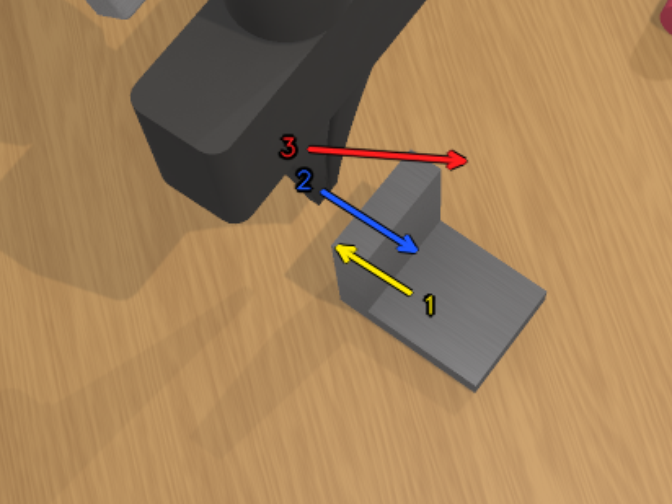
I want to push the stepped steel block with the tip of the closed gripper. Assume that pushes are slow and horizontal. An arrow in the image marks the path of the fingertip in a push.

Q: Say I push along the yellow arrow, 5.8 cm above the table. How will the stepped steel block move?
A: It slides, and turns clockwise by about 25° (seen from above).
